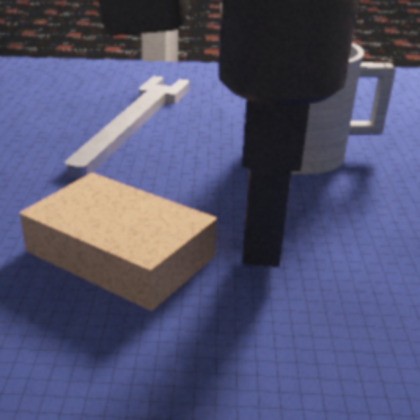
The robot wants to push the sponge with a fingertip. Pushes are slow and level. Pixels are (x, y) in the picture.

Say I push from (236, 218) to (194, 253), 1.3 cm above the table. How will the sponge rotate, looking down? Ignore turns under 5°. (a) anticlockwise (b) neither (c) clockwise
c
